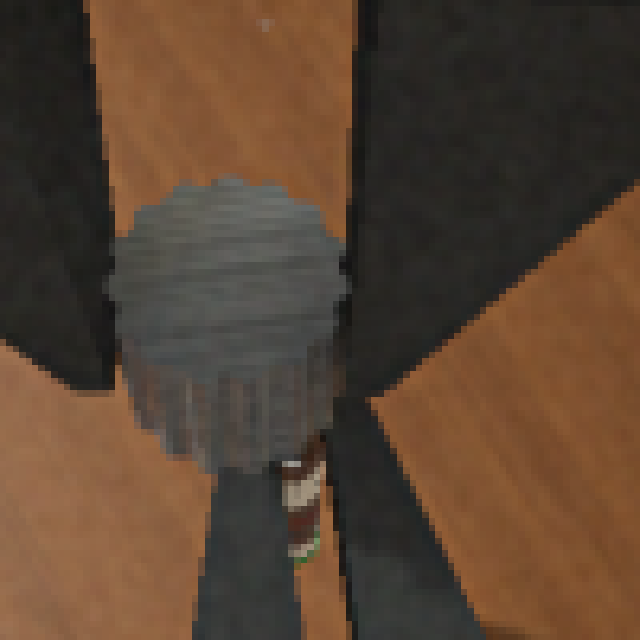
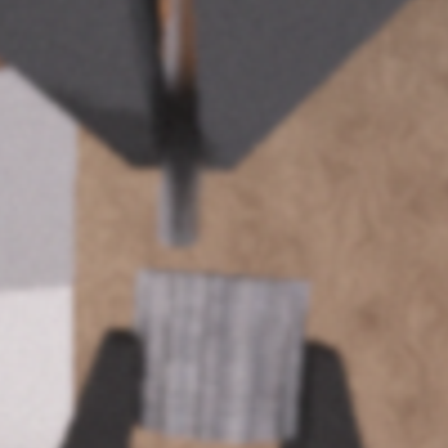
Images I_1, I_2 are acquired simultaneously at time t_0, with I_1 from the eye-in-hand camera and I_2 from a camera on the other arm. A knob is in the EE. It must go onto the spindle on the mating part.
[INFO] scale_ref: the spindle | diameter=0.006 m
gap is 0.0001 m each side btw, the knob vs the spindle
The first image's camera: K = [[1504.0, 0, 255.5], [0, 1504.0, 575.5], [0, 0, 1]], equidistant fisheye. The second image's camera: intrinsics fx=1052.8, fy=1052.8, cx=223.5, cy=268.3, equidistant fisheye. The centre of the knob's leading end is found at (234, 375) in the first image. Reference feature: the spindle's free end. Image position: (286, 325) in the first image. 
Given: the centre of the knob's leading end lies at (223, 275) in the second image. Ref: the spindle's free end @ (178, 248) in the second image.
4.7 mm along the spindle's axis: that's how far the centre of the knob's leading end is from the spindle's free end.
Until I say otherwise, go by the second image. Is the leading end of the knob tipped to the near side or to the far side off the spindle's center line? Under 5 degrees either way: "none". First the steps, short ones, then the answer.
If it were straight, the knob would be seen about 80° from end-on
It's seen about 92° from end-on
Its rear end leans 92 - 80 = 12° to the far side, so its leading end points to the near side
Answer: Near side

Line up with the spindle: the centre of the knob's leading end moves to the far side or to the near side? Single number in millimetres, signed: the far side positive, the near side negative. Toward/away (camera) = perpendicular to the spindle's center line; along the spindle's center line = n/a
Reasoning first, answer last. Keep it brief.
The second image: leading end at (223, 275), spindle at (178, 248)
The first image: leading end at (234, 375), spindle at (286, 325)
Let g be the gap along the axis, d the offset away from the second image's camera, and s the offset to the right in the second image
s ≈ 6.2 mm
In the second image it looks 3.3 mm out along the axis: 0.98 g + 0.2 d = 3.3
In the first image it looks -5.0 mm out along the axis: 0.3 g + 0.95 d - 0.08 s = -5.0
Solving: g = 4.6 mm, d = -6.2 mm
Answer: 6.2
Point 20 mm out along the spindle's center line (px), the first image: (283, 264)
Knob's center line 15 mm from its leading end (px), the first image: (228, 302)
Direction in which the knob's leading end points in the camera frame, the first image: [0.02, 0.34, 0.94]
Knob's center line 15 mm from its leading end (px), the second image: (215, 387)
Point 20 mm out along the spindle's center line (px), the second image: (172, 392)
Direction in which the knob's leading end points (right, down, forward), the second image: [0.07, -1.00, -0.03]
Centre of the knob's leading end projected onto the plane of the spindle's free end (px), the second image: (224, 240)
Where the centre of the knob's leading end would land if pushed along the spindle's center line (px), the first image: (236, 386)
